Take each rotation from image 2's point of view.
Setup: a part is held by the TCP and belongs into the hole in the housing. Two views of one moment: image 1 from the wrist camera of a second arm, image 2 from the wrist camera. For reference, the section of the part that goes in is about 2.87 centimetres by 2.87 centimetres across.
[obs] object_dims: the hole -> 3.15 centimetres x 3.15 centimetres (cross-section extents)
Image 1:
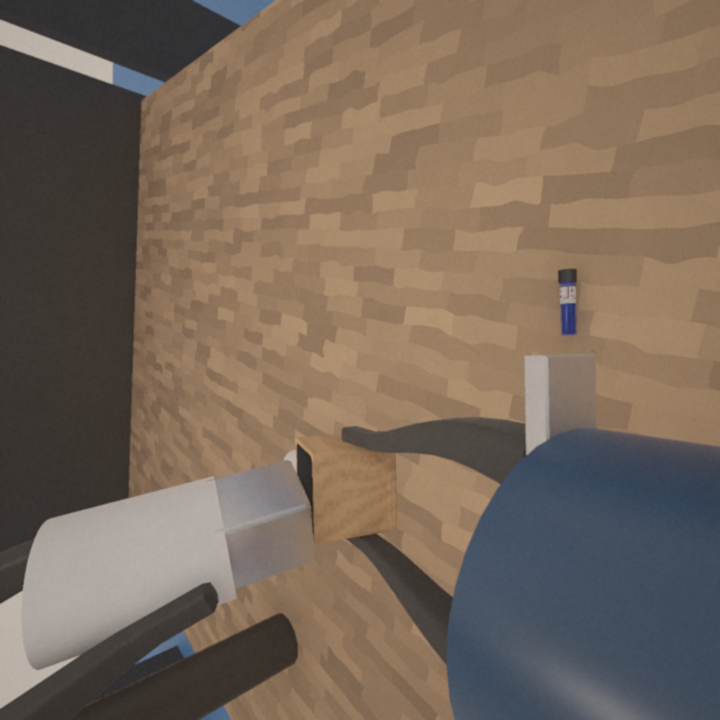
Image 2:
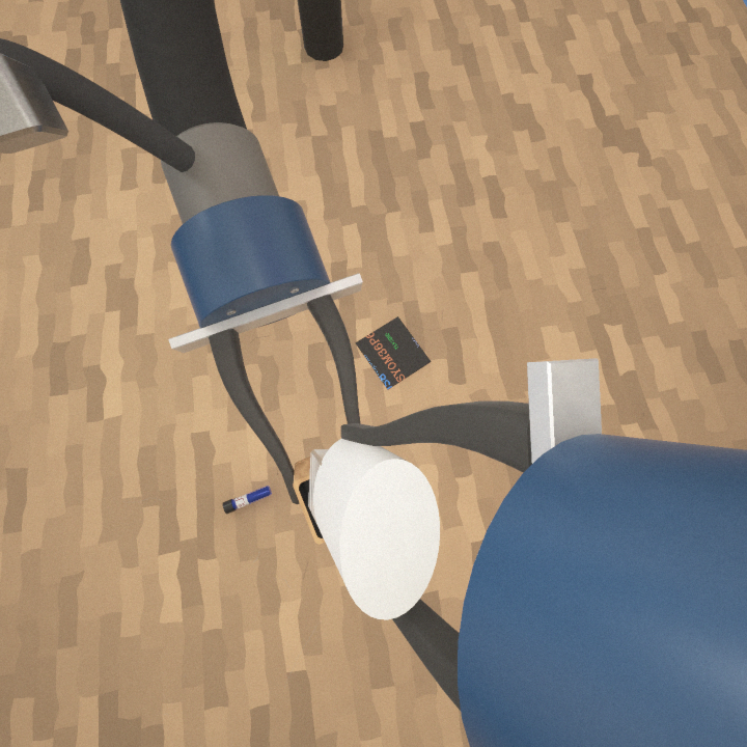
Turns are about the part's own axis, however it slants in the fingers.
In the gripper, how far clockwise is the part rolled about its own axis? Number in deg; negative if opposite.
5.7
